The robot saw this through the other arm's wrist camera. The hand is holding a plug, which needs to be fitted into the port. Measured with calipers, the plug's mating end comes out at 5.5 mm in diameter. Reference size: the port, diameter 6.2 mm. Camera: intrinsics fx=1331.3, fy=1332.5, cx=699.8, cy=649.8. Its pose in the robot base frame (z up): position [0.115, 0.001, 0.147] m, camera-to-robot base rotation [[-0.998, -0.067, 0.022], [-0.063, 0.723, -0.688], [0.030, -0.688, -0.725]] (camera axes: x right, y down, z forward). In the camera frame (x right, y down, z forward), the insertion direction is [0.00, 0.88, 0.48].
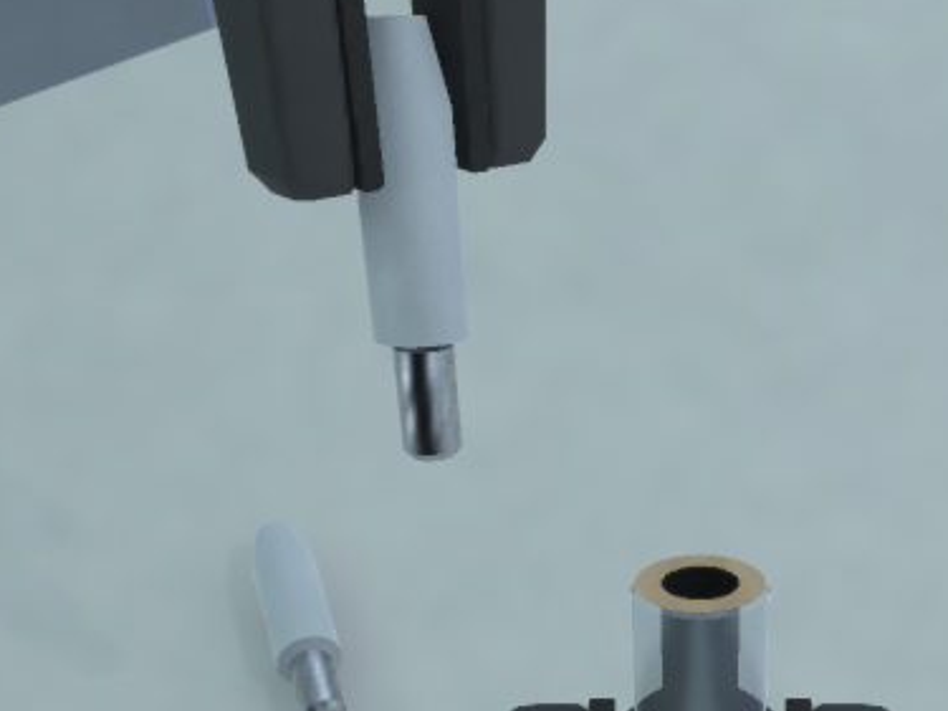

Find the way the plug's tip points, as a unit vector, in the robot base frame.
[-0.06, 0.37, -0.93]

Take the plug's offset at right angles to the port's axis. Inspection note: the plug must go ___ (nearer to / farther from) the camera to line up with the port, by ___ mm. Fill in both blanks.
Nearer to, 26 mm

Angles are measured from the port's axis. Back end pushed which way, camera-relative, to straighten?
Toward the camera.

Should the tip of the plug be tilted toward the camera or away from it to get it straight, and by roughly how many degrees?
Away from the camera, 4°

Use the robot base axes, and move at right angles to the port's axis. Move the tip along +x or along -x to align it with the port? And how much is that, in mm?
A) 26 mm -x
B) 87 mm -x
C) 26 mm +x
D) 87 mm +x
A

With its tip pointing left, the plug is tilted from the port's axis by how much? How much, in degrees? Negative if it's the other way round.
0

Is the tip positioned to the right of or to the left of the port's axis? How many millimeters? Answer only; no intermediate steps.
22 mm left

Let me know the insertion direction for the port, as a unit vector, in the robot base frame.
[-0.05, 0.31, -0.95]

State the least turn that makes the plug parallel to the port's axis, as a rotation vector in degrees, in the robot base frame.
[-4, -1, 0]

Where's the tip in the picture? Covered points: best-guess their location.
x=433, y=455

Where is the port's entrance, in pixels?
x=700, y=583

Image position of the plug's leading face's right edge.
x=454, y=454

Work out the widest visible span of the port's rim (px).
79

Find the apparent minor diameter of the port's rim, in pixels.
34

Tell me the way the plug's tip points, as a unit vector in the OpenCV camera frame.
[0.01, 0.91, 0.42]

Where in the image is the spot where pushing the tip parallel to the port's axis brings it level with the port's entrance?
x=435, y=473

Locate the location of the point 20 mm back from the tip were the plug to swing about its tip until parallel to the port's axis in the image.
x=411, y=236
